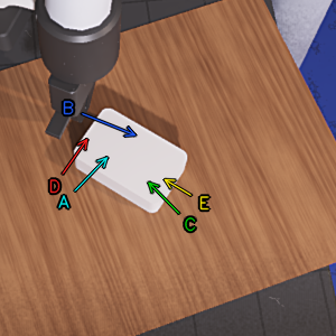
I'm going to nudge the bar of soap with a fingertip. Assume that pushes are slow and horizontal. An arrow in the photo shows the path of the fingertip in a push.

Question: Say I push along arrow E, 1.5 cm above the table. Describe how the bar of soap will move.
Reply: It slides along with almost no turn.
